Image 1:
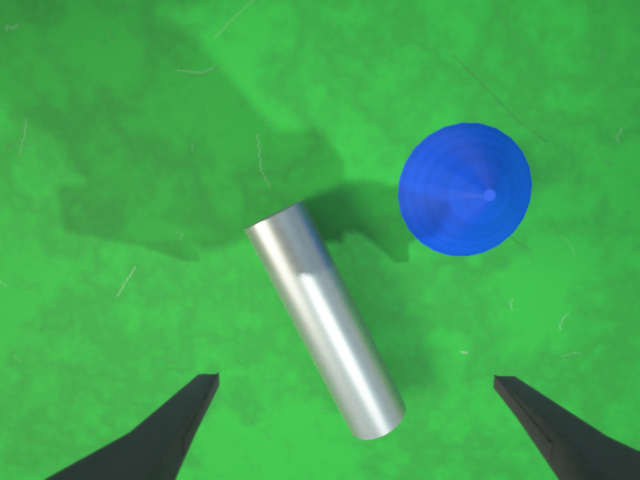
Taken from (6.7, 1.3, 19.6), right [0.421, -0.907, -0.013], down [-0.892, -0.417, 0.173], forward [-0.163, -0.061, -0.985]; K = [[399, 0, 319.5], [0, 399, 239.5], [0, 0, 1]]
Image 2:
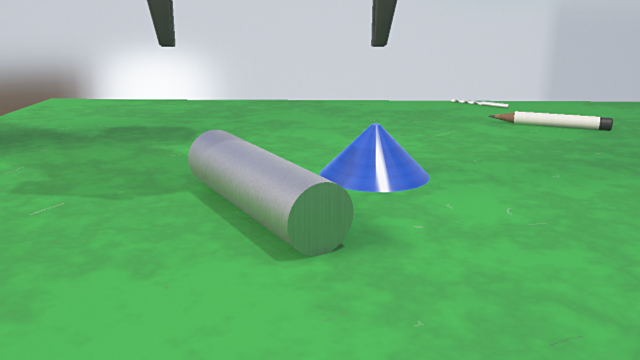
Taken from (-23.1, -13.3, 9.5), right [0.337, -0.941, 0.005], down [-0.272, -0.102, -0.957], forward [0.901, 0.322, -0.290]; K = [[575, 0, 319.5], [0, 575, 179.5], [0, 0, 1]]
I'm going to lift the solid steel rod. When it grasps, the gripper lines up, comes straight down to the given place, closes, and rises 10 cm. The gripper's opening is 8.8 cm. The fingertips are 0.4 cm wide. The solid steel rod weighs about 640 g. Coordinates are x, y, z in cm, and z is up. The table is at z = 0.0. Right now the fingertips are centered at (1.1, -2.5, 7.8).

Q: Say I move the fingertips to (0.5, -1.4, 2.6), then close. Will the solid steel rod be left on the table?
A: Yes

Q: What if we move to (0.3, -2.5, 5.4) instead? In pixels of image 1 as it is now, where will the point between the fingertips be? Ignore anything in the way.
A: (342, 364)

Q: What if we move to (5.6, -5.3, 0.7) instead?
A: (439, 249)

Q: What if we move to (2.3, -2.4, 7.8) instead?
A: (372, 347)

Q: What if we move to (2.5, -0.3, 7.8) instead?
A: (313, 313)
